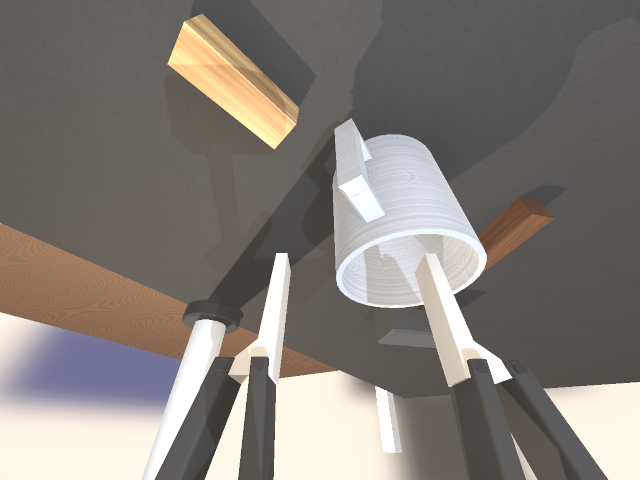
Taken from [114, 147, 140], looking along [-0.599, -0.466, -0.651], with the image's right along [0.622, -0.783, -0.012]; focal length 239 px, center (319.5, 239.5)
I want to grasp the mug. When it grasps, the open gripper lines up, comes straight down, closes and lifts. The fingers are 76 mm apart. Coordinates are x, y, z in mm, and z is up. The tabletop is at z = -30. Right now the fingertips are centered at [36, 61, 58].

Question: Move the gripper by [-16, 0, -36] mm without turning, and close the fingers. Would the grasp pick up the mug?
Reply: Yes

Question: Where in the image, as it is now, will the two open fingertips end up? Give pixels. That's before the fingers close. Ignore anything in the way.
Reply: [281, 231] and [387, 231]

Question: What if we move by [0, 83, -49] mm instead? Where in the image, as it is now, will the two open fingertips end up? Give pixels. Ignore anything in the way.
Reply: [172, 136] and [308, 136]

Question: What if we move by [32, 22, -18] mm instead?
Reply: [289, 190] and [438, 191]

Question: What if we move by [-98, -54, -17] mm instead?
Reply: [282, 313] and [360, 313]
